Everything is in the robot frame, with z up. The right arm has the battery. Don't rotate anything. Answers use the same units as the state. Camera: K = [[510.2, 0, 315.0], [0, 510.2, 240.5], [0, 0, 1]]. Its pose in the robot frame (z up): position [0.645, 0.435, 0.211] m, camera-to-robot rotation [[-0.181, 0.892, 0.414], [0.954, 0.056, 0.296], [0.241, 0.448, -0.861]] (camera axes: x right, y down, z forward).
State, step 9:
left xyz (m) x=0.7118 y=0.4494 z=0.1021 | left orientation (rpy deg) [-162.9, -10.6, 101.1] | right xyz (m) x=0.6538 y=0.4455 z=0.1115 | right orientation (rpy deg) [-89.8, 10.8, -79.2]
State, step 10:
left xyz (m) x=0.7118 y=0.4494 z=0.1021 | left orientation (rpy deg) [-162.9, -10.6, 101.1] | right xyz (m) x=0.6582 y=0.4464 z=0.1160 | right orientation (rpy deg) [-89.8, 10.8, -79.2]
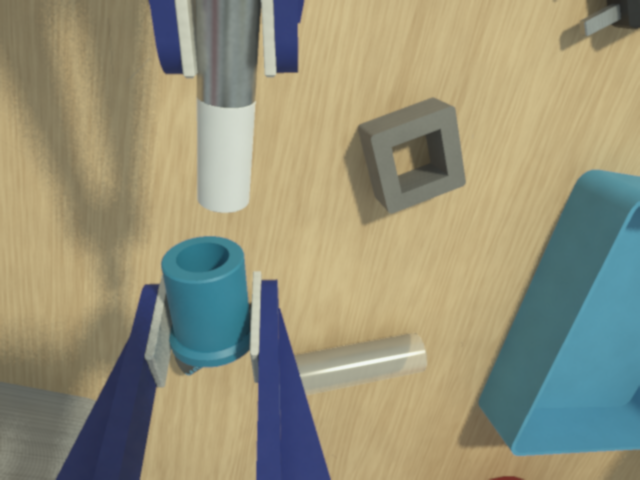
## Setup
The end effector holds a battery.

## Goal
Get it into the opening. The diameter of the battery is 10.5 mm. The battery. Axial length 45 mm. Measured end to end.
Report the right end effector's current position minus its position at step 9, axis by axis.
x=0.0044 y=0.0009 z=0.0045

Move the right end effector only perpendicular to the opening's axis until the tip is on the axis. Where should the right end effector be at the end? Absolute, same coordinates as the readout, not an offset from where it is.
x=0.6594 y=0.4408 z=0.1164
